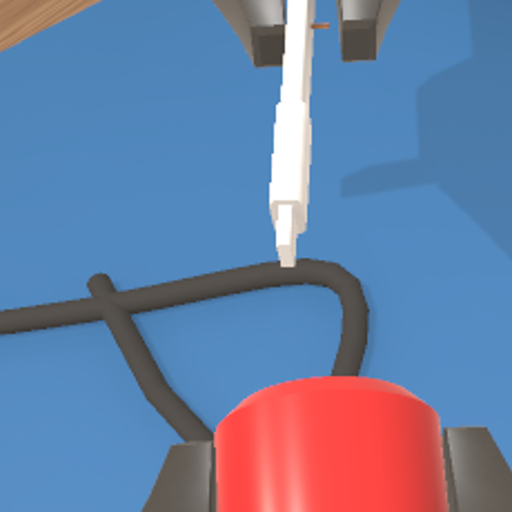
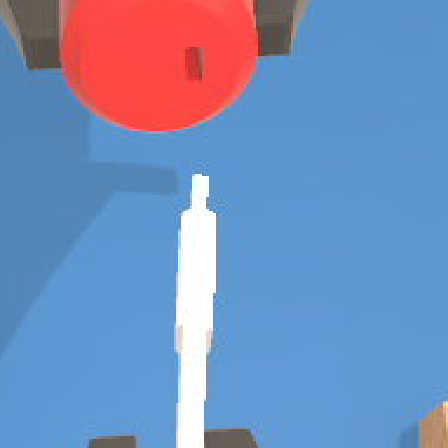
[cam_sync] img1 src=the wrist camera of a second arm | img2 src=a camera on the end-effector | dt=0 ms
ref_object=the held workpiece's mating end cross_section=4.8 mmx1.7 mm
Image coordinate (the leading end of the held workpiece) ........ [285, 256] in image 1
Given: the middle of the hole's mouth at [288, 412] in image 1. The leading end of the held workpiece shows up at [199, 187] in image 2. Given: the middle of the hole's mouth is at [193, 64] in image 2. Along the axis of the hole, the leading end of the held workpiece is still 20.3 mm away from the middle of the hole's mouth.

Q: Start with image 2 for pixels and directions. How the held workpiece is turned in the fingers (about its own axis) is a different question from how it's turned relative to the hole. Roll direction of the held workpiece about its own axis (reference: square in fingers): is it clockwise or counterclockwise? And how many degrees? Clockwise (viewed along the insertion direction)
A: 4.1 degrees clockwise

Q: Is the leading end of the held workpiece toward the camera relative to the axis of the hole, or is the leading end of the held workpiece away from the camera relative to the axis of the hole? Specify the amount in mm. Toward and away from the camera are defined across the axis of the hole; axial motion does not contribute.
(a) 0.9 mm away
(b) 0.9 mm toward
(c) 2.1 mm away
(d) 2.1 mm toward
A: a

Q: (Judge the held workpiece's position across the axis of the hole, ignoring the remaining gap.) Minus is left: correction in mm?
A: 0.7 mm

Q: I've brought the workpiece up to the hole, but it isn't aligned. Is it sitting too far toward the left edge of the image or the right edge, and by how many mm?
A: The left edge, 0.7 mm

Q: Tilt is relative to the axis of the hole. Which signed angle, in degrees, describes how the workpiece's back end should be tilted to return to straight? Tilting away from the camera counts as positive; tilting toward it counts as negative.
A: -5.7°

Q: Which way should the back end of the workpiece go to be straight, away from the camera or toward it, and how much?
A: Toward the camera, 5.7 degrees.

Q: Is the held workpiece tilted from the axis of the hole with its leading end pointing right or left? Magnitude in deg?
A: 6.0 degrees right

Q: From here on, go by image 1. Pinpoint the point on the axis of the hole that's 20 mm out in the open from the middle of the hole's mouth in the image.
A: [279, 254]

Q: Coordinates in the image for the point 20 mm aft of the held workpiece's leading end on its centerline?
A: [294, 125]

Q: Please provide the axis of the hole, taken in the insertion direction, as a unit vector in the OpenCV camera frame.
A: [0.06, 0.96, -0.29]

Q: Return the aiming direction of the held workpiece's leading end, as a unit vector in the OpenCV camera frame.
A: [-0.04, 0.92, -0.38]

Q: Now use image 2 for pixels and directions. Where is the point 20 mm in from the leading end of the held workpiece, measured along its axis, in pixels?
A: [193, 333]

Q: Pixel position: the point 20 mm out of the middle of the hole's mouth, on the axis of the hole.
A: [204, 179]

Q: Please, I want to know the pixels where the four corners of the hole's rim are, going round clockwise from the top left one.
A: [185, 47], [201, 46], [201, 80], [185, 81]

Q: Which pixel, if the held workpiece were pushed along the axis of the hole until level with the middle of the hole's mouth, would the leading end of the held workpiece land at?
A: [188, 70]

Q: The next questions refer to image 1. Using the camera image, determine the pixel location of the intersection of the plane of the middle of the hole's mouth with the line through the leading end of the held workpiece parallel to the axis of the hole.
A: [294, 414]

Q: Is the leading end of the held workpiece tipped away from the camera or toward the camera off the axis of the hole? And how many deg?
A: 5.8 degrees toward

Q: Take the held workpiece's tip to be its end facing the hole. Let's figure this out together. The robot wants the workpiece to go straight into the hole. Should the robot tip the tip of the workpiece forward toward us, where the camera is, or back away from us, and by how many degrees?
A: Back away from us, 5.8 degrees.
